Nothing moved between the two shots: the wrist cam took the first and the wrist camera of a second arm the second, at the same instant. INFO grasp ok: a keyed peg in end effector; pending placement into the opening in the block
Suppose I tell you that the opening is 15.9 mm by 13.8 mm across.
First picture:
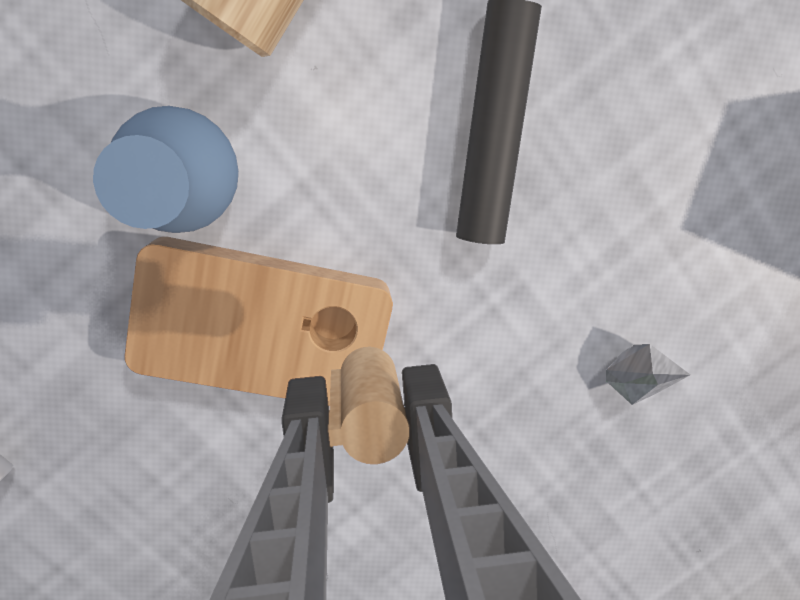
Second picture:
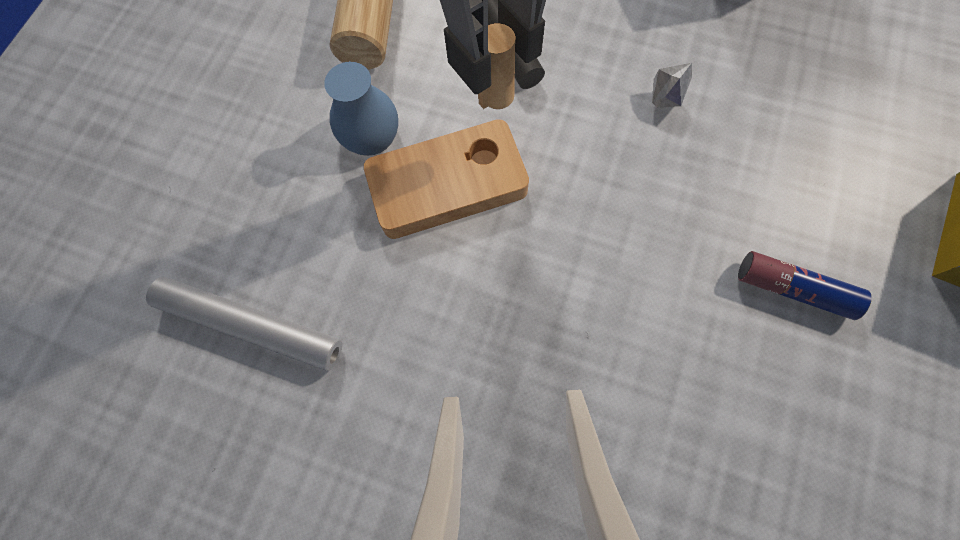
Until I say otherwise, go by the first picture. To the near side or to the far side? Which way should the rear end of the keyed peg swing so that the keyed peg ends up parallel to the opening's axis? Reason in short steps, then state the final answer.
Tip at [368, 372]
30 mm back along its center line: [374, 428]
If it were straight, that would be at [374, 433]
The difference has a component of 4.3 px to the near side
At about 4.57 px/mm, that's 4.3 / 4.57 = 0.9 mm
Its rear end leans asin(0.9 / 30) = 2° that way, so its tip points to the far side
=> Far side
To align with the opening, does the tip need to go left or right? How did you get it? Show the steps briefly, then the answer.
Tip at [368, 372], opening at [333, 329]
Gap along the axis ≈ 35.1 mm
Pushed straight in, it lands at [362, 325]
Its miss has a component of 29.9 px right
Scale that way ≈ 3.41 px/mm
Offset = 29.9 / 3.41 = 8.8 mm
=> Left
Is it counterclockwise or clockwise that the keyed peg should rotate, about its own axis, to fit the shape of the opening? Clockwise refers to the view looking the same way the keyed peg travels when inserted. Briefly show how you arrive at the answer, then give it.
Across its tip, its midline runs from [336, 376] to [399, 369]
Matched to the opening, that would run from [336, 367] to [399, 378]
So it's rolled about 17° counterclockwise
=> Clockwise
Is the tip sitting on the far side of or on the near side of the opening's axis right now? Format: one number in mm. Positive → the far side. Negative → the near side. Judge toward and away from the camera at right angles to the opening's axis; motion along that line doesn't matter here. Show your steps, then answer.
The first picture: tip at [368, 372], opening at [333, 329]
The second picture: tip at [498, 95], opening at [483, 151]
Let g be the gap along the axis, d the offset away from the first picture's camera, and s the offset to the right in the first picture
s ≈ 8.8 mm
In the first picture it looks 10.2 mm out along the axis: 0.33 g + 0.94 d - 0.07 s = 10.2
In the second picture it looks 22.1 mm out along the axis: 0.51 g - 0.75 d + 0.43 s = 22.1
Solving: g = 34.8 mm, d = -0.7 mm
=> -0.7
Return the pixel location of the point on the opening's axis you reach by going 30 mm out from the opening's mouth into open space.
[332, 369]
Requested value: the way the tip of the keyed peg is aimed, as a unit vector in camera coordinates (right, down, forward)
[-0.09, -0.26, 0.96]
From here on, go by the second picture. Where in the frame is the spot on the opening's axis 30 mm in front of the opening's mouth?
[481, 114]
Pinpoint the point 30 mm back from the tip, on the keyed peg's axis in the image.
[496, 42]
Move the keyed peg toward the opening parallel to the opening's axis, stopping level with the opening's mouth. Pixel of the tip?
[498, 141]
